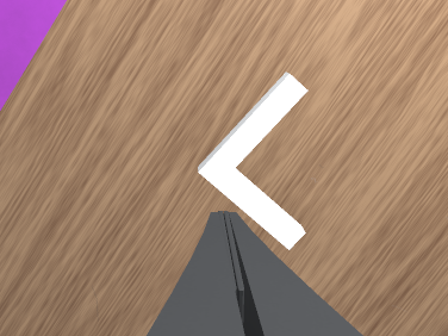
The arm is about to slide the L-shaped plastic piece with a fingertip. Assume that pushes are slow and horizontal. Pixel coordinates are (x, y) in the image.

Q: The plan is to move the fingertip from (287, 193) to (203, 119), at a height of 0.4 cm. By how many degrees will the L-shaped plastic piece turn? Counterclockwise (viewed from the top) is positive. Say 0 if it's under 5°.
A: 0
